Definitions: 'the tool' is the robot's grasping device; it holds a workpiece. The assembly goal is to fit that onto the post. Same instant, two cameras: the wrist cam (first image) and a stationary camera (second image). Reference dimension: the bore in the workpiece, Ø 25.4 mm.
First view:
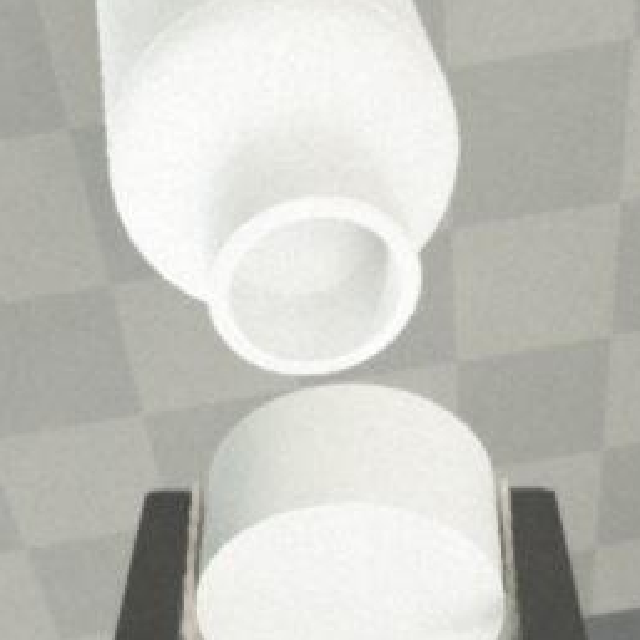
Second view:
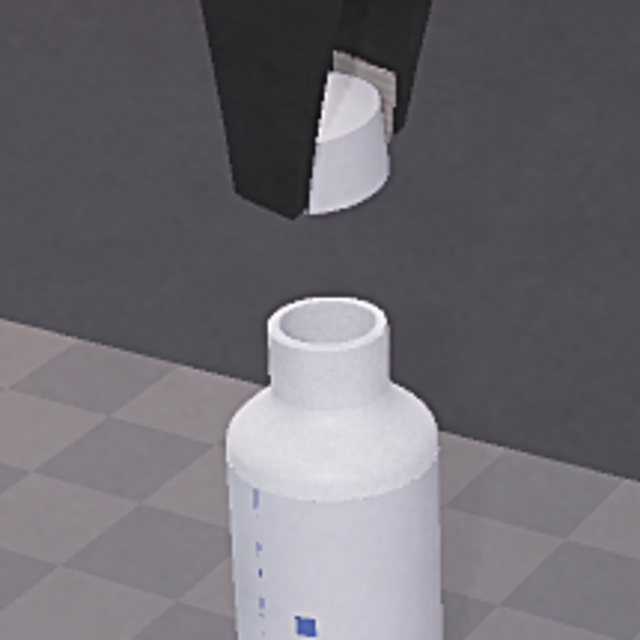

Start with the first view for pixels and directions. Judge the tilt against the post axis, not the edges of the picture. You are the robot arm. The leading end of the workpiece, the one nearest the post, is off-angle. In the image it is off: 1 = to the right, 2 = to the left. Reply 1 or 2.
1
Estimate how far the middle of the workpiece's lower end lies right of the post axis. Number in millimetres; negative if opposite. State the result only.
-1.2
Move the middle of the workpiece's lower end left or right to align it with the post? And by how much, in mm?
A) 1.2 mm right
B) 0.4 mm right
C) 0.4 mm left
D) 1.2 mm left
A
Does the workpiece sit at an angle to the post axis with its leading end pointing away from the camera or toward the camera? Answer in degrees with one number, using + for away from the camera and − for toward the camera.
+1.8
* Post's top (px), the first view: (316, 292)
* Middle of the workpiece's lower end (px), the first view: (350, 492)
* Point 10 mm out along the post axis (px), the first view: (328, 346)
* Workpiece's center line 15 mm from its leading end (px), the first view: (350, 606)
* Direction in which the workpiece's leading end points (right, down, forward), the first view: [0.01, -0.74, 0.68]
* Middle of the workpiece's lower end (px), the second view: (319, 177)
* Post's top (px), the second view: (327, 322)
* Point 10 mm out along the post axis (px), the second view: (325, 278)
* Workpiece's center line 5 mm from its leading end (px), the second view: (315, 155)
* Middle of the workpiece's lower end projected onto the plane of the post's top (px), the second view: (325, 324)
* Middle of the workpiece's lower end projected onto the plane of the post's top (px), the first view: (306, 294)
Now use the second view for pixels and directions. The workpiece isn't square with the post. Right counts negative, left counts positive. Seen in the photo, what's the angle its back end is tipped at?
5.7°
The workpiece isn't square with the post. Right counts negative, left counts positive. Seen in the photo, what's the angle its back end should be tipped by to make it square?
-5.7°
